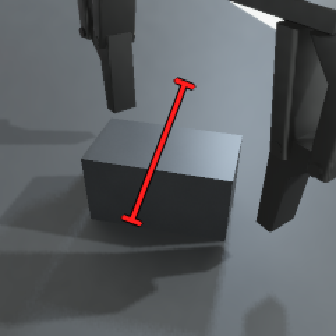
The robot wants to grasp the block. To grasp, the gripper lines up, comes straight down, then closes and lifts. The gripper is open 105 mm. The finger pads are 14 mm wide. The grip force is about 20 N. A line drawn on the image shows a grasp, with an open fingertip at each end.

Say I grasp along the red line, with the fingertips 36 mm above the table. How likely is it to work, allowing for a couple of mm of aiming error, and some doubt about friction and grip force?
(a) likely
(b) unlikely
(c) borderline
b
